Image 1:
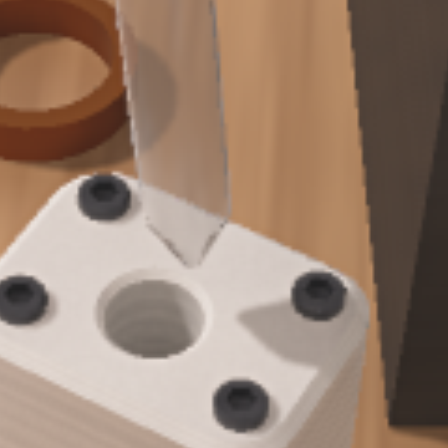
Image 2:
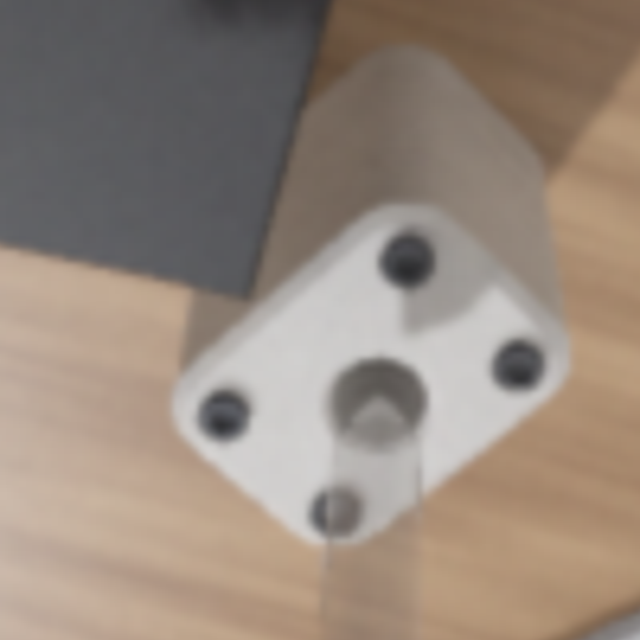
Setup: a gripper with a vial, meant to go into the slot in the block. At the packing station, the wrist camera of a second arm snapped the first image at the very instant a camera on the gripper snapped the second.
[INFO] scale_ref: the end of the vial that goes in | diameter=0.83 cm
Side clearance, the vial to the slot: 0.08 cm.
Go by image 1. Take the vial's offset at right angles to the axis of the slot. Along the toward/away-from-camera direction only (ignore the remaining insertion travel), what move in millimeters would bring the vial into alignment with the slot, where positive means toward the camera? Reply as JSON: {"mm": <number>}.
{"mm": 1}
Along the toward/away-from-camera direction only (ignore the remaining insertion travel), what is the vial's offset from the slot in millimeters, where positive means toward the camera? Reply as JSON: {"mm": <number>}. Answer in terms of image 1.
{"mm": -1}
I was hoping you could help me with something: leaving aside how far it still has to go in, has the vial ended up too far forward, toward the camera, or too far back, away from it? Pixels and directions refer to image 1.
back
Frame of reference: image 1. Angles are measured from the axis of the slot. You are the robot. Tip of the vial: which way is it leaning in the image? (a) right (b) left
a
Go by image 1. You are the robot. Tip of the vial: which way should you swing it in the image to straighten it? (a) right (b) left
b
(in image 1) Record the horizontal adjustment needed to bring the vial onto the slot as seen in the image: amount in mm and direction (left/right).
3 mm left
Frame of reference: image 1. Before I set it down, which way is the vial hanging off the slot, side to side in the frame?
Right
